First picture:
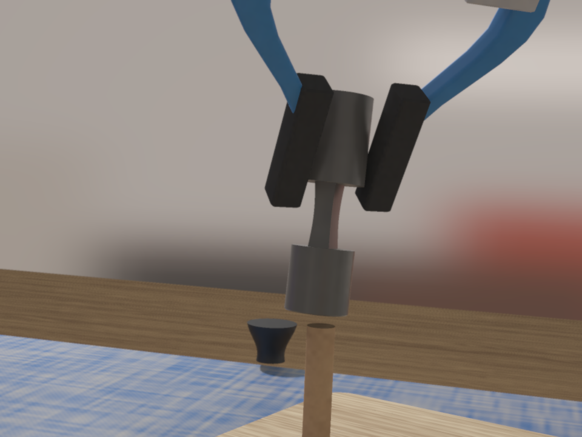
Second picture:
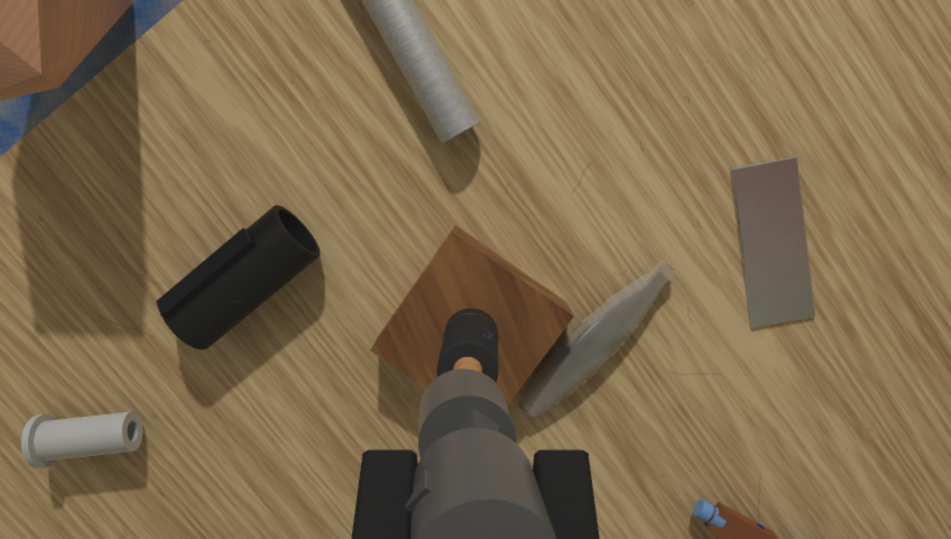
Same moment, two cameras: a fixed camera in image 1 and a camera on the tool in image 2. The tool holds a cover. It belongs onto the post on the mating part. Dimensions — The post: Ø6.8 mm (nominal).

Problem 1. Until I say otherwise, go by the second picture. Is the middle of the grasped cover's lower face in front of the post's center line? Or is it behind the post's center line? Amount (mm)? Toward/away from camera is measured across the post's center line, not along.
In front, 4 mm
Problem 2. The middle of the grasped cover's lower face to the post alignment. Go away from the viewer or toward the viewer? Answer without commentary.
Away
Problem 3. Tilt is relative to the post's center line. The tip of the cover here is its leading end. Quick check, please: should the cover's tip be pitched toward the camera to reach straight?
Yes
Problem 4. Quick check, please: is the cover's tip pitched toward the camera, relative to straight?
No
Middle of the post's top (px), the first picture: (321, 325)
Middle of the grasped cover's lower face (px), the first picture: (315, 311)
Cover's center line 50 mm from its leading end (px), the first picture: (338, 108)
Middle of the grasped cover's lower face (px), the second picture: (462, 410)
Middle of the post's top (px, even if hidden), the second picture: (462, 427)
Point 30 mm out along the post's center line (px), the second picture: (454, 508)
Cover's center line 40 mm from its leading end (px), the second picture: (478, 515)
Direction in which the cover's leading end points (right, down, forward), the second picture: [-0.07, -0.14, 0.99]
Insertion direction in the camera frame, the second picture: [0.02, -0.18, 0.98]
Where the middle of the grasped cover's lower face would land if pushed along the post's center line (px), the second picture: (463, 405)
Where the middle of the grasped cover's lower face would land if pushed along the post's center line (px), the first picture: (315, 322)
